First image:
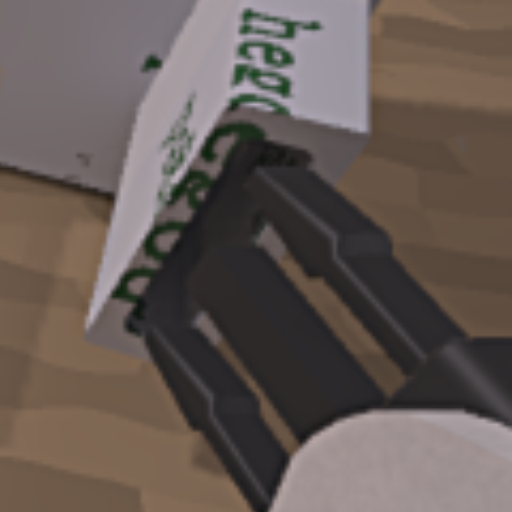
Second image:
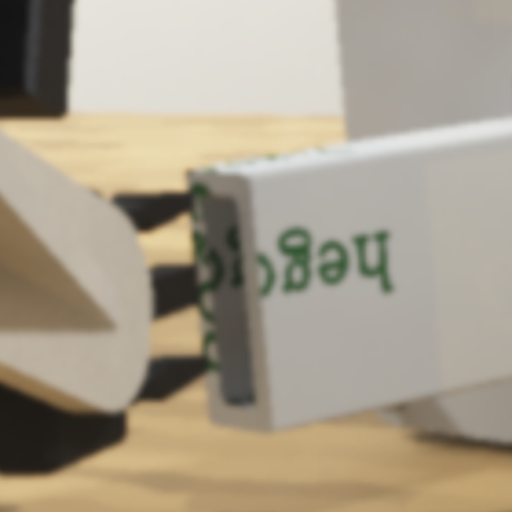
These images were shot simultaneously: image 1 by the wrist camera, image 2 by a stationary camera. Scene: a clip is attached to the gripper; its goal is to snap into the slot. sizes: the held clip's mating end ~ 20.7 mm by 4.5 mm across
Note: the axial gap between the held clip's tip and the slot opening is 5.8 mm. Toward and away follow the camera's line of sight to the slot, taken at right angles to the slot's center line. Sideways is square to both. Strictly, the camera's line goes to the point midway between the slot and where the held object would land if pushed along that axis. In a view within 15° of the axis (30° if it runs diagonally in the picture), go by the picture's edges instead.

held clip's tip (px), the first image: [219, 261]
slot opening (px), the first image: [209, 250]
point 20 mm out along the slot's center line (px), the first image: [189, 386]
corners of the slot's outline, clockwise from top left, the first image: [243, 134], [321, 153], [180, 349], [117, 330]
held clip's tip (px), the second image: [181, 283]
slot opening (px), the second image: [229, 302]
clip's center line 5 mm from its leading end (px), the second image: [161, 290]
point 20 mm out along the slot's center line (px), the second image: [72, 332]
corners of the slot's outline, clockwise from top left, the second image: [200, 193], [237, 196], [257, 410], [221, 404]
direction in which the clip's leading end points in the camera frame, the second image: [0.23, -0.30, 0.92]
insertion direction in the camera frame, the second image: [0.67, -0.27, 0.69]
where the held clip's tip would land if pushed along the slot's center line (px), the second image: [225, 275]
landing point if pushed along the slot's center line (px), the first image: [224, 224]

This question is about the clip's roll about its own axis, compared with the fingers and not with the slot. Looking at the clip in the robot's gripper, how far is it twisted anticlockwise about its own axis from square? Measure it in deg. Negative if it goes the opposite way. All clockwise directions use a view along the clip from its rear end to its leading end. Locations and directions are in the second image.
0

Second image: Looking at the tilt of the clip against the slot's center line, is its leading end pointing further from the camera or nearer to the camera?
further

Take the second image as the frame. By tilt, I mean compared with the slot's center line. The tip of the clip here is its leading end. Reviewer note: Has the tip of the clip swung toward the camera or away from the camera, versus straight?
The tip has swung 29° away from the camera.

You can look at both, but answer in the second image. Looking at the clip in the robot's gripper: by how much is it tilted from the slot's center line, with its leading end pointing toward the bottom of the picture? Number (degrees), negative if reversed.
-4

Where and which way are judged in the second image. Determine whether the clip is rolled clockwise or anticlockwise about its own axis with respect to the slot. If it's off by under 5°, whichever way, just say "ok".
ok

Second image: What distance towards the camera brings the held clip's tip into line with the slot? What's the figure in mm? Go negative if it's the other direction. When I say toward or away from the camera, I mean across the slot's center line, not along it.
0

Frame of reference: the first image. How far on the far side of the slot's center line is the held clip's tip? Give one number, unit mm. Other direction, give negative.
-3

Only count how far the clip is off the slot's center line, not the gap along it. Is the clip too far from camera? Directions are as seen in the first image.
No
